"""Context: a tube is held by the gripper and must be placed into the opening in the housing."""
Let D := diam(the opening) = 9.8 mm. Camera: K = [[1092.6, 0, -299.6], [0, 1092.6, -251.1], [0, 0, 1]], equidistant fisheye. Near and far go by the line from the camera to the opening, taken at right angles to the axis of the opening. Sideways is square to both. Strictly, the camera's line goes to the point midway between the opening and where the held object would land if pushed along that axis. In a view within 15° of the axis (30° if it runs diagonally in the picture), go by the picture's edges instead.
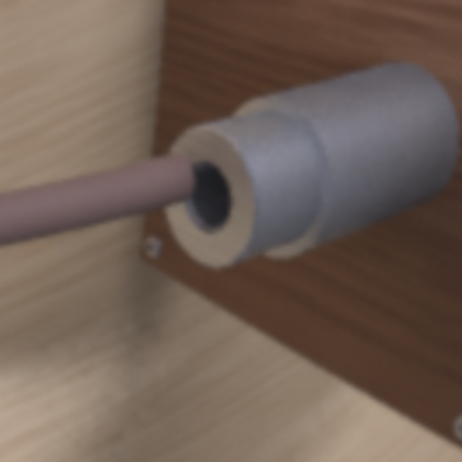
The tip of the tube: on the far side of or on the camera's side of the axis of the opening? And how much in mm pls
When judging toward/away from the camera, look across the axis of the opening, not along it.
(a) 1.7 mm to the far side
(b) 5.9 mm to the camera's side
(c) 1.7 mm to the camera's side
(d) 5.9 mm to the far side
d

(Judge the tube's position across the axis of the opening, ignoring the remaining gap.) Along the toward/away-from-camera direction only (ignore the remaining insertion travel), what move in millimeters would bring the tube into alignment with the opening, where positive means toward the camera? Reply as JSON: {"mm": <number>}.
{"mm": 5.9}

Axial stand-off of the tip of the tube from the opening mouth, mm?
0.2 mm

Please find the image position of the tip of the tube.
(177,178)

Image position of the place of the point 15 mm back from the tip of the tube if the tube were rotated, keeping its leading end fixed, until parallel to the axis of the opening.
(100,197)

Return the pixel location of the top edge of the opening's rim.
(200,166)

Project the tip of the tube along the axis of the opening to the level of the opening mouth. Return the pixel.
(178,178)

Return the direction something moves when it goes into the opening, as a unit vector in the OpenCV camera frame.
[0.96, 0.00, 0.27]

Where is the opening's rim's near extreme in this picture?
(227,192)

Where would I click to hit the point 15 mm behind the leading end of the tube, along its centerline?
(100,197)

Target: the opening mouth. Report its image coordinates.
(207,197)

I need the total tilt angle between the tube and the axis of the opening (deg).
0°
